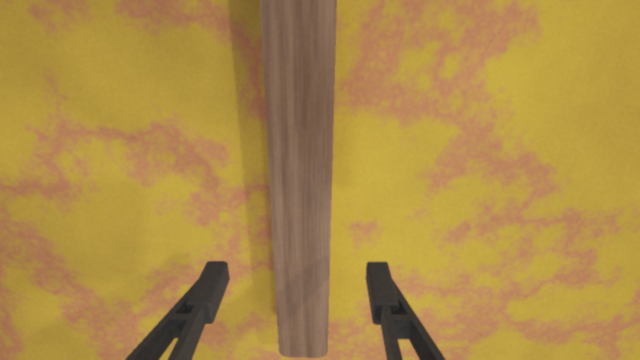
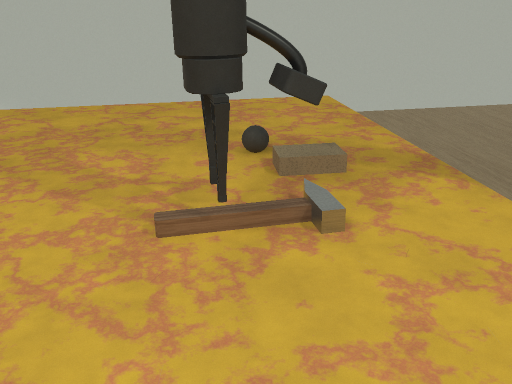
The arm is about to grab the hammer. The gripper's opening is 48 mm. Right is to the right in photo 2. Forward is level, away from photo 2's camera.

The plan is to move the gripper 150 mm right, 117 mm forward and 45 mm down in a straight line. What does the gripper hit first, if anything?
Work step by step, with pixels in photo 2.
Path of the gripper's tip: [218, 191] to [338, 189]
Height above the table: 41 mm to -4 mm
After 94 mm, a finger hits the hammer at [287, 200].
Answer: The hammer
